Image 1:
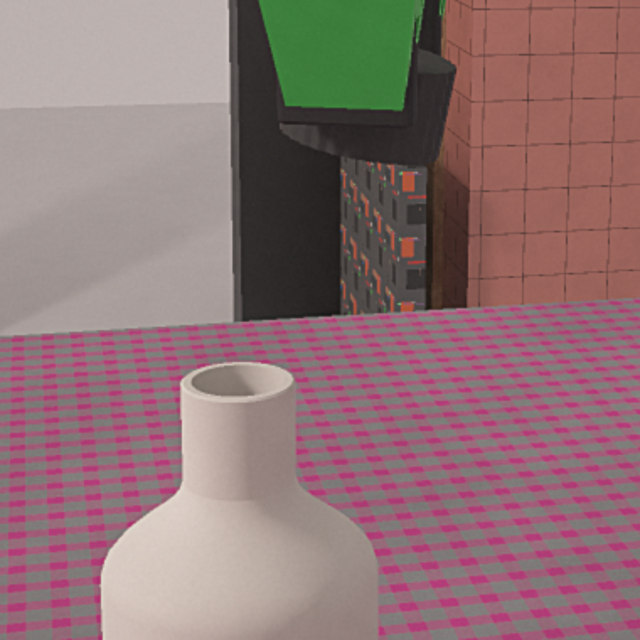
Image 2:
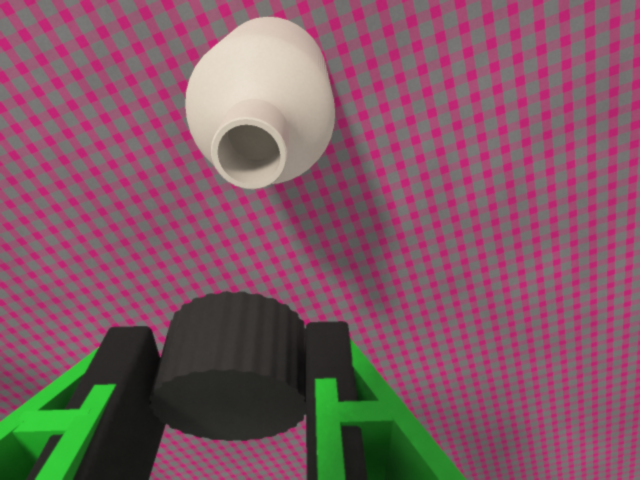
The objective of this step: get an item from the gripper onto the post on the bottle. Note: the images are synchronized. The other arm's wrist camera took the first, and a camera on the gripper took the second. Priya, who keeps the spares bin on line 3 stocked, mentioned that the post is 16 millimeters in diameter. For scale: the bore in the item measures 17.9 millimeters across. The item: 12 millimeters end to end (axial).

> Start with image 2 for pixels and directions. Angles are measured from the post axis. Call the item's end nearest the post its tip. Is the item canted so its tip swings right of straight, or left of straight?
Left
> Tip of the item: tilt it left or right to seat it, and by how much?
Right by 3°
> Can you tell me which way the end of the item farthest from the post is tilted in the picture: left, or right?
Right
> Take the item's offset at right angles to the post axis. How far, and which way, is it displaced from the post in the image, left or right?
5.5 mm right
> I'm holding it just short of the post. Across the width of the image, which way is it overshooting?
To the right.
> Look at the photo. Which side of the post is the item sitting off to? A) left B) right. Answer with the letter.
B
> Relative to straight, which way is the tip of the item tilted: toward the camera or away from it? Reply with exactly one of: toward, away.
toward
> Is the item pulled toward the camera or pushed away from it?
pushed
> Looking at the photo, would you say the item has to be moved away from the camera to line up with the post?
No
